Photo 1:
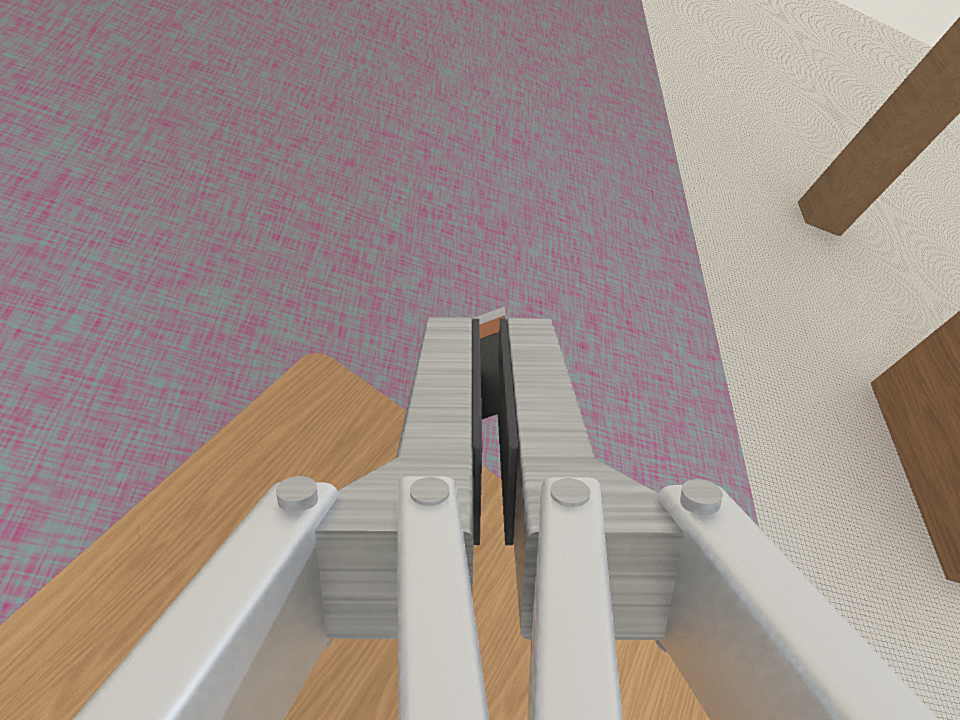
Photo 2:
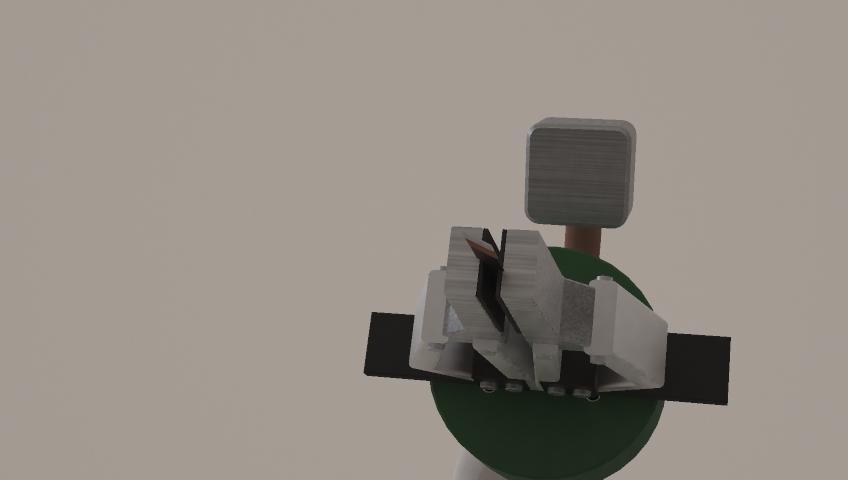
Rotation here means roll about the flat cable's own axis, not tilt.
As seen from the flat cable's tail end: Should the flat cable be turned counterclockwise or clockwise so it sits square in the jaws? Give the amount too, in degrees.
Clockwise, 23 degrees
